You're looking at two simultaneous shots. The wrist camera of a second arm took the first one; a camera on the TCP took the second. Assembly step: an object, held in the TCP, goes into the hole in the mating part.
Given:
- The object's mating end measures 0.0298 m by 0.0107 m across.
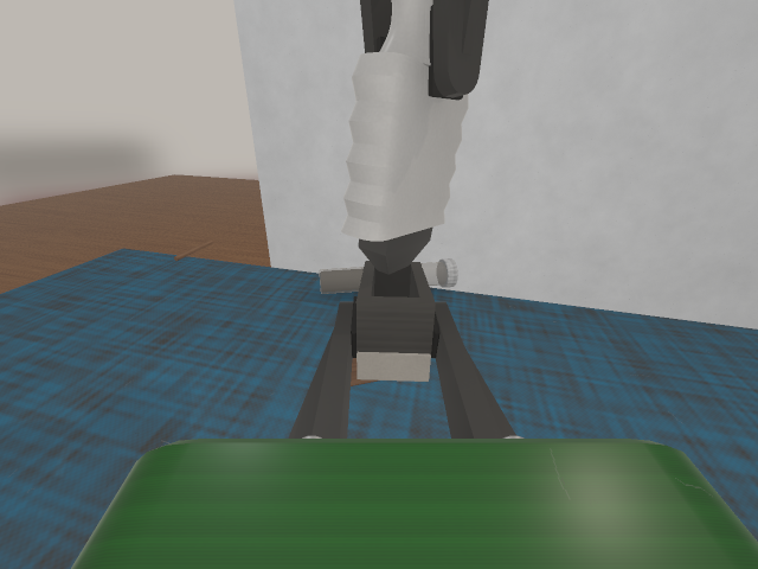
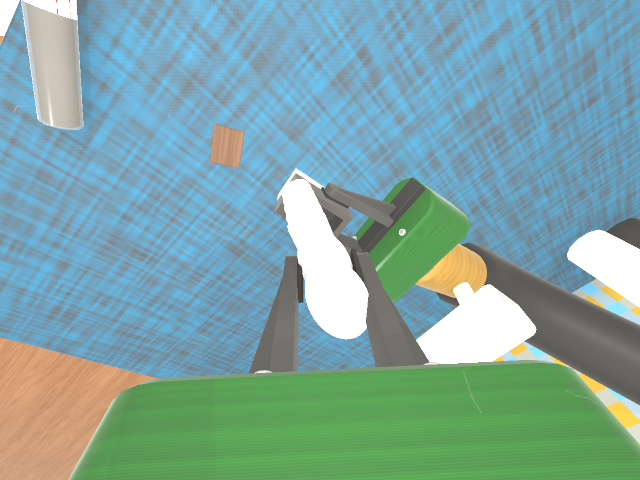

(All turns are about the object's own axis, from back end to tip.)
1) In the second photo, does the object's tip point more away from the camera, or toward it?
away

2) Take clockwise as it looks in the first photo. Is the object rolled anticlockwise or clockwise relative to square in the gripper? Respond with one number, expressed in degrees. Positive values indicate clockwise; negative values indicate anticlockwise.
-20

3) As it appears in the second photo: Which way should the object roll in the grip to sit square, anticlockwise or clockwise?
clockwise

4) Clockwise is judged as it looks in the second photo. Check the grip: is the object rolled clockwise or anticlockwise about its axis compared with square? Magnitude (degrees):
20° anticlockwise

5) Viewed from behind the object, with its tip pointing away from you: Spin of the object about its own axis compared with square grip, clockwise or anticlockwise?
anticlockwise
